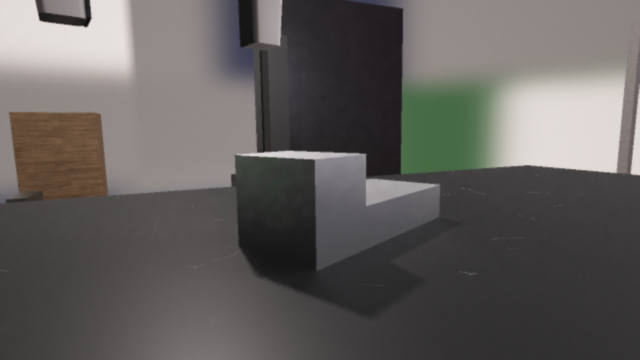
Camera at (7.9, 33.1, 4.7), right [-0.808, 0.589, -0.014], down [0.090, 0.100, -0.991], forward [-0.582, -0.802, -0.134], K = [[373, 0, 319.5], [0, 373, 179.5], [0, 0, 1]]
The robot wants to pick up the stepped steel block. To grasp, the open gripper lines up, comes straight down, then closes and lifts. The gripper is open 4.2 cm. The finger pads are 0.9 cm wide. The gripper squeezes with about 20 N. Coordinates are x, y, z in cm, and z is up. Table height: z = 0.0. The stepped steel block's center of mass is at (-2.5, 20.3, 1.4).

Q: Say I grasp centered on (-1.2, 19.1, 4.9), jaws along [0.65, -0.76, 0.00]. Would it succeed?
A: No
